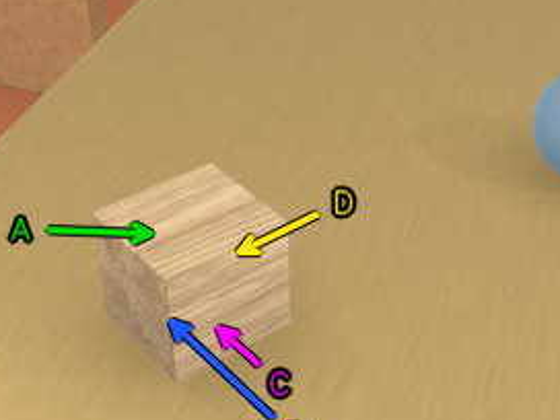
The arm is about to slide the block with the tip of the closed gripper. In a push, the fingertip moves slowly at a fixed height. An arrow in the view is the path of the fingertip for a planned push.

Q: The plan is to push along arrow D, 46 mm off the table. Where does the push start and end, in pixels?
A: From (316, 214) to (239, 252)

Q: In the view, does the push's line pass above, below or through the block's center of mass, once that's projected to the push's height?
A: Below it

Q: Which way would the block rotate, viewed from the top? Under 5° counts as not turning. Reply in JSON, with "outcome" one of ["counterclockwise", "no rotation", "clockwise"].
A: {"outcome": "clockwise"}
